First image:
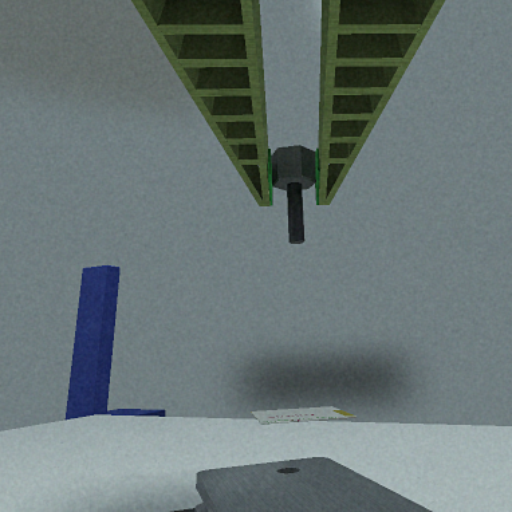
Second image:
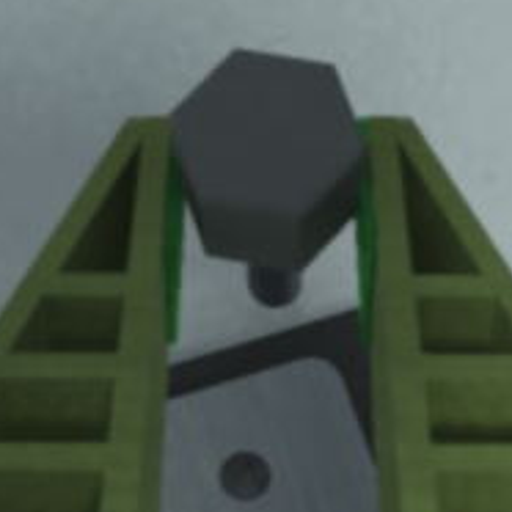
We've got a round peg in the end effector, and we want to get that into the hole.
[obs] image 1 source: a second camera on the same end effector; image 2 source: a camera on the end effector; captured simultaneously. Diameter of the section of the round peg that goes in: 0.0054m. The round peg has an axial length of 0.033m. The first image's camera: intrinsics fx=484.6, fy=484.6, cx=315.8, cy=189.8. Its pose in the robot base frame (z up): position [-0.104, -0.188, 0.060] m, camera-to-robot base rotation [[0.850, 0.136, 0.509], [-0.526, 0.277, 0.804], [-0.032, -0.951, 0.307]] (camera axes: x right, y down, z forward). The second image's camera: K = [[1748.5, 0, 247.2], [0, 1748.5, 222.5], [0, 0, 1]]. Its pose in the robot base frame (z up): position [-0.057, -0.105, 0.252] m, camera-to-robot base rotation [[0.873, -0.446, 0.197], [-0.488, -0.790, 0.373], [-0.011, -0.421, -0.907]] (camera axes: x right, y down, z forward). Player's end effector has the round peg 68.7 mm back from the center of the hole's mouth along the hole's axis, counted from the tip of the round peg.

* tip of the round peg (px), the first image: (296, 242)
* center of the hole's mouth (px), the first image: (288, 470)
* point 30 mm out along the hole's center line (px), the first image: (287, 363)
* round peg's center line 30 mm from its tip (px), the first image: (293, 160)
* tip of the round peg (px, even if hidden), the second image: (275, 284)
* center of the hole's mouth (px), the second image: (245, 476)
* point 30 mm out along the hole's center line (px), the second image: (242, 402)
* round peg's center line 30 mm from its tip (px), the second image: (267, 144)
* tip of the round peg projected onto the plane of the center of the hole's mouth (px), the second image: (273, 484)
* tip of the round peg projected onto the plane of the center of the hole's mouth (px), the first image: (301, 470)
